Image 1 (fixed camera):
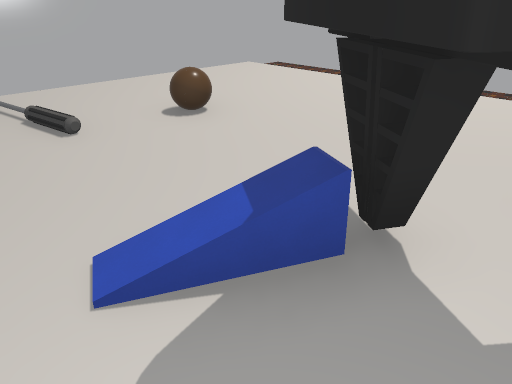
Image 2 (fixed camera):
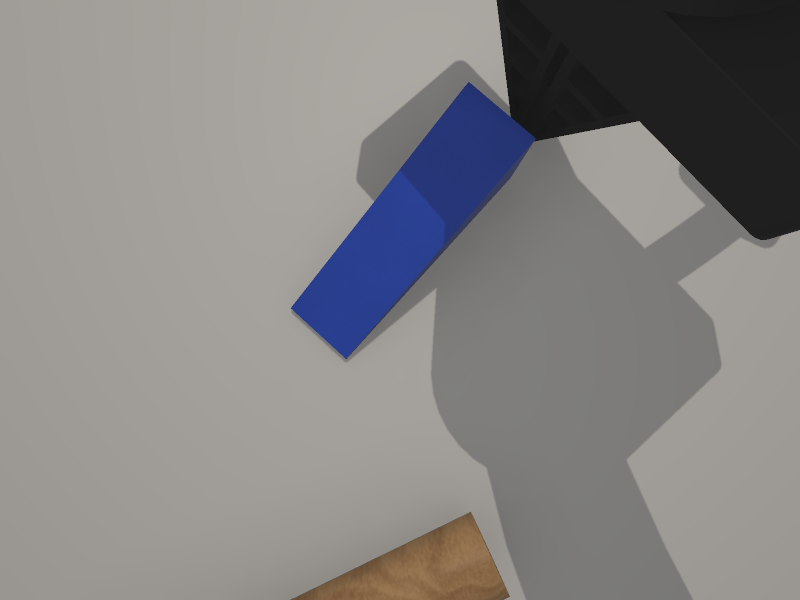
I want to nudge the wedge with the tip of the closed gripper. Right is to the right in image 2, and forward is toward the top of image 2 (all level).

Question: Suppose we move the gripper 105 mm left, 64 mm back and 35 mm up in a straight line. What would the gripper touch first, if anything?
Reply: The wedge
